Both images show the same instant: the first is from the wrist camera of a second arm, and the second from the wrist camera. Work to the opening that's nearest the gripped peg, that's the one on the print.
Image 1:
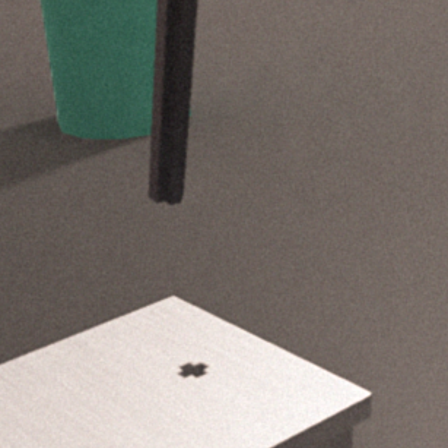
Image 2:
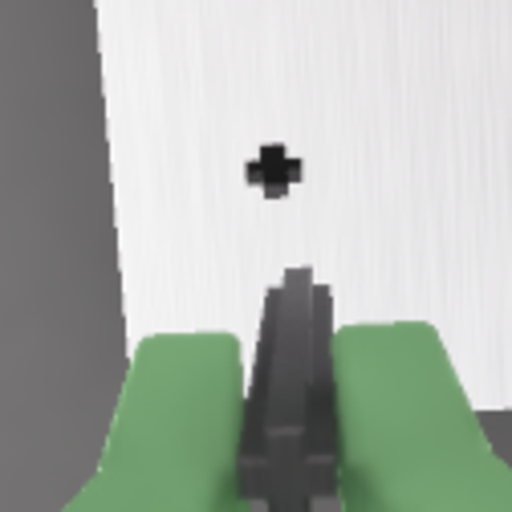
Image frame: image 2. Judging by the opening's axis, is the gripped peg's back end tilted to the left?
yes

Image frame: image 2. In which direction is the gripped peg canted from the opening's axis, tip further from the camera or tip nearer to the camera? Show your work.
If it were straight, the gripped peg would be seen about 21° from end-on
It's seen about 10° from end-on
Its back end leans 21 - 10 = 11° nearer to the camera, so its tip points further from the camera
Answer: further

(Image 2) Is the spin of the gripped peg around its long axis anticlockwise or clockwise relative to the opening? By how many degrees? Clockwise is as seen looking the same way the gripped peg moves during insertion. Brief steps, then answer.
Across its tip, its midline runs from (271, 299) to (328, 297)
Matched to the opening, that would run from (271, 300) to (328, 297)
So it's rolled about 1° clockwise
Answer: 1° clockwise

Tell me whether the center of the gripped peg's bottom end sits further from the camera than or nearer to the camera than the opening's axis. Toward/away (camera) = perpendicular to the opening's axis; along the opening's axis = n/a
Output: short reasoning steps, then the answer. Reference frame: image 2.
Image 2: tip at (299, 298), opening at (274, 172)
Image 1: tip at (165, 198), opening at (192, 369)
Let g be the gap along the axis, d the offset away from image 2's camera, and s the offset to the right in image 2
s ≈ 2.3 mm
In image 2 it looks 13.8 mm out along the axis: 0.3 g + 0.95 d - 0.02 s = 13.8
In image 1 it looks 35.9 mm out along the axis: 0.87 g + 0.4 d - 0.28 s = 35.9
Solving: g = 41.3 mm, d = 1.5 mm
Answer: further

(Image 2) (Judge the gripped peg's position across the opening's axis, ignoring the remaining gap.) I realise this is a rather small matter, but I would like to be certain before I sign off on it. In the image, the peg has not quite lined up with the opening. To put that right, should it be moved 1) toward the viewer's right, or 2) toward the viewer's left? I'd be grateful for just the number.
2

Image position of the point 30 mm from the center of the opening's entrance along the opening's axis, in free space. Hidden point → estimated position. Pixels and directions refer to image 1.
(183, 247)

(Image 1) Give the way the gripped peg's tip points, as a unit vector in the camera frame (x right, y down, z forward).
[-0.08, 0.72, 0.69]

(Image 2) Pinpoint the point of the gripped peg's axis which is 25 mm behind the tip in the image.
(296, 343)

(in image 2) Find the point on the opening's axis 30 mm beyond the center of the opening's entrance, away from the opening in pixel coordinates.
(277, 250)

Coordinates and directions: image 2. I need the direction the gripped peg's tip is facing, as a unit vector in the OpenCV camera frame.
[0.07, -0.04, 1.00]

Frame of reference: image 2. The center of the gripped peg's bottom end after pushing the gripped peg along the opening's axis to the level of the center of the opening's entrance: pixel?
(292, 183)

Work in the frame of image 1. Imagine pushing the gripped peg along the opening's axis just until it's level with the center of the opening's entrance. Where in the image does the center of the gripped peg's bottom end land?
(180, 370)

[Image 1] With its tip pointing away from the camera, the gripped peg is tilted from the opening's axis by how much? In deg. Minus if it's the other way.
9

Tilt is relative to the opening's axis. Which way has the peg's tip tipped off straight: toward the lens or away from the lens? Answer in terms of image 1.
Away from the lens, by 9°.
